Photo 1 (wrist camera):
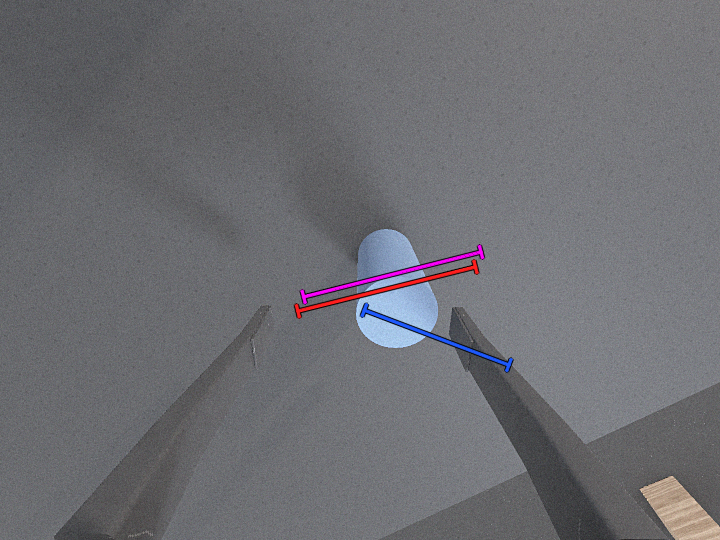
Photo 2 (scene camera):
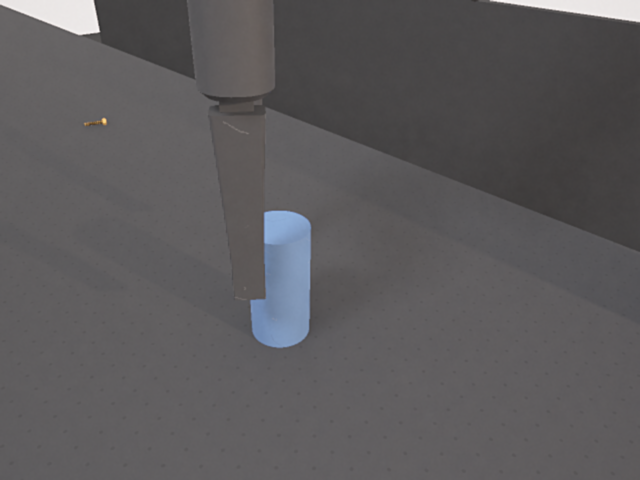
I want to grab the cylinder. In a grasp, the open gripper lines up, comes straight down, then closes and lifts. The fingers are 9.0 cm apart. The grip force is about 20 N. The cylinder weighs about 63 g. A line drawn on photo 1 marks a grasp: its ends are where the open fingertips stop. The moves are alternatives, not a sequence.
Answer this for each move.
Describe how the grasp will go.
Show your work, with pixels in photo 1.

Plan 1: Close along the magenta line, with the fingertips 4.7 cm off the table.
Open fingertips: (303, 296) and (481, 251)
Way in: clear.
The fingers overlap it by 2.6 cm from their tips.
Width at the pads: 3.4 cm
Once gripped, the pads press on it head-on.
Weight: about 63 g
Center of mass: (390, 279), 0.7 cm horizontally from the middle of where it's gripped
The pads can hold that.
Answer: It's held firmly, and lifts cleanly.

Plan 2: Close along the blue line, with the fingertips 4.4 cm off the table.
Open fingertips: (364, 310) and (508, 365)
Way in: a finger hits the cylinder at (365, 336).
Answer: A finger hits the cylinder on the way in.
